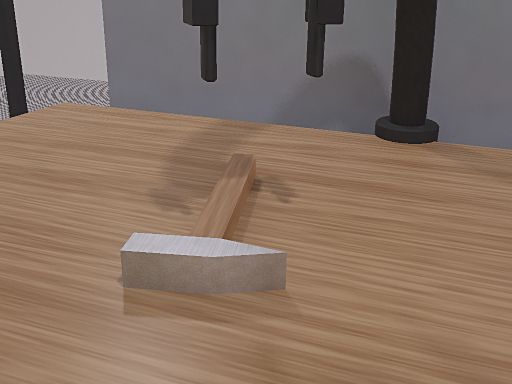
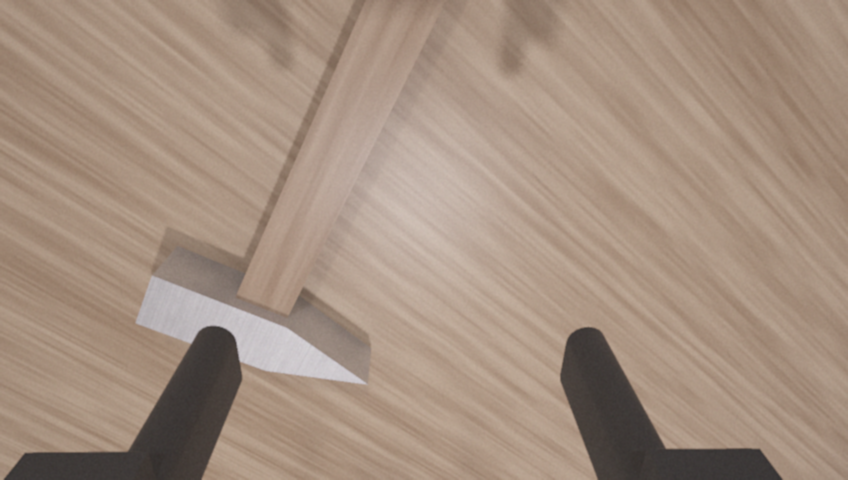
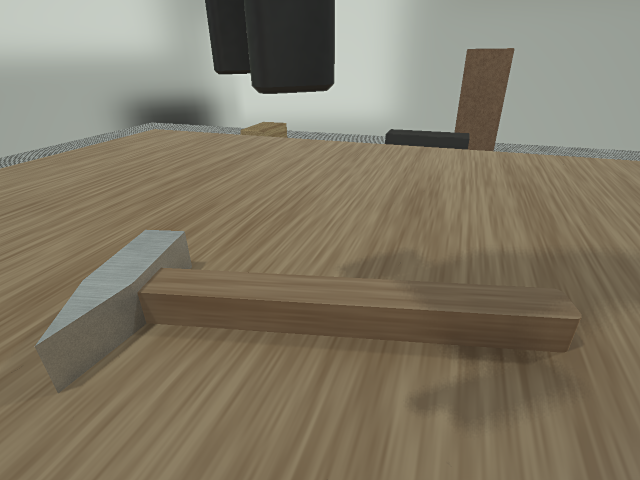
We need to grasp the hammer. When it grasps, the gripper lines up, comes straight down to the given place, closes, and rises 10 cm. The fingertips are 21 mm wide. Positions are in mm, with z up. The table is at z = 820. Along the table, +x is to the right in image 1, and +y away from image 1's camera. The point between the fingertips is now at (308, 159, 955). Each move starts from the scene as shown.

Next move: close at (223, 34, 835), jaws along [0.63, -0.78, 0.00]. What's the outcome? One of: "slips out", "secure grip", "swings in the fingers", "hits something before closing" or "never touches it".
slips out

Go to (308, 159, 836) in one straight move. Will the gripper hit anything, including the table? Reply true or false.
true
